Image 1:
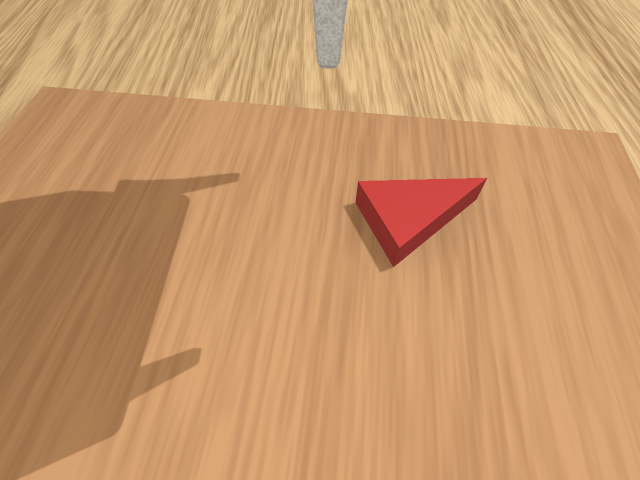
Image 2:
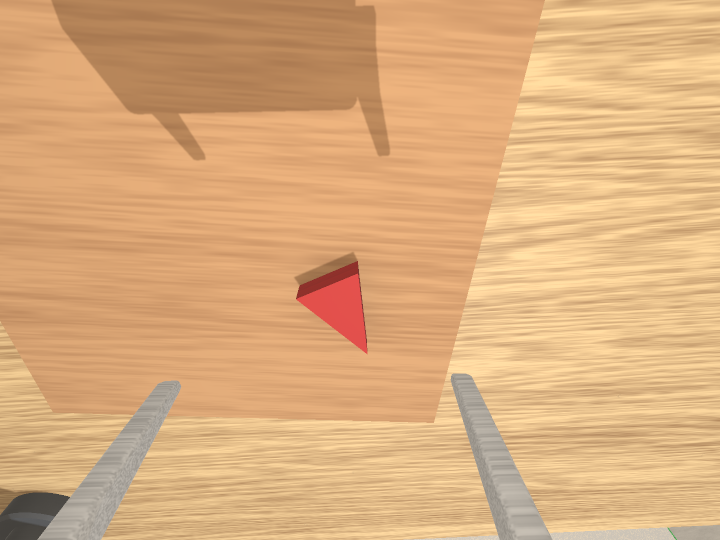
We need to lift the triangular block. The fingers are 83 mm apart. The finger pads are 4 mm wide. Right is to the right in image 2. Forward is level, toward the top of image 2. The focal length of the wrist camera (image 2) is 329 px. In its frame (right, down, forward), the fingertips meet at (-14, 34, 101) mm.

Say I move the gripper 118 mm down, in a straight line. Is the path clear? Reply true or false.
false

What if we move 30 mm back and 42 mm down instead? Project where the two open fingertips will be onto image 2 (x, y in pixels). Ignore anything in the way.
(239, 357) and (418, 352)

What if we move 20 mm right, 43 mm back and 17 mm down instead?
(275, 425) and (475, 419)
